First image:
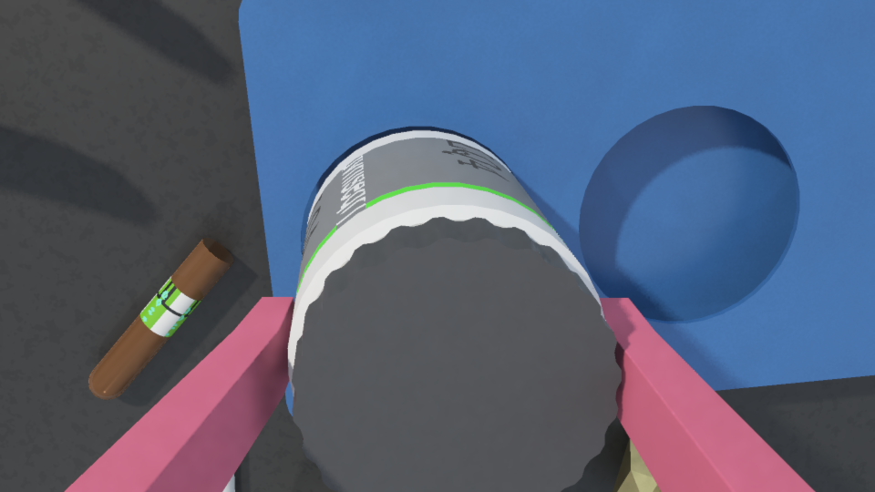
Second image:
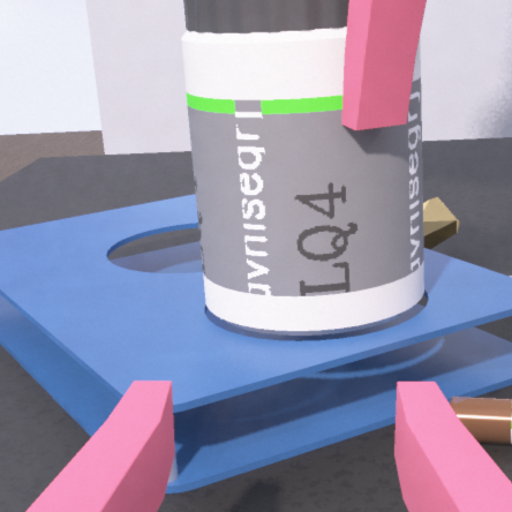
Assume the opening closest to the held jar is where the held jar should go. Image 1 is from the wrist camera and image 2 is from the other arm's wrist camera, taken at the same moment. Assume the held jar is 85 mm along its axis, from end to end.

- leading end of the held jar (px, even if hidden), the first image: (420, 241)
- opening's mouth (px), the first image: (418, 241)
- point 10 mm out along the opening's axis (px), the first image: (421, 253)
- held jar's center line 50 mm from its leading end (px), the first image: (439, 315)
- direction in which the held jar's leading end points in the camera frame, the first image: [-0.10, -0.32, 0.94]
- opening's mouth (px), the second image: (315, 300)
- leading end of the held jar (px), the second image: (314, 299)
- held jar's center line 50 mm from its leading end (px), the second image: (304, 114)
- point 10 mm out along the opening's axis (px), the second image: (313, 265)
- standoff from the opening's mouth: 0.2 mm
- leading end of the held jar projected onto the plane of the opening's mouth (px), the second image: (314, 299)
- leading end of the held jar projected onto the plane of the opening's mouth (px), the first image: (420, 241)

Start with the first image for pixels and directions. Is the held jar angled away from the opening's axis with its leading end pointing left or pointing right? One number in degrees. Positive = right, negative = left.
0

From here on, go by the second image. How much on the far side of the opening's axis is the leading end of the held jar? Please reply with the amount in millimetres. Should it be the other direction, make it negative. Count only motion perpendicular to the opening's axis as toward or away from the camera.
0.5
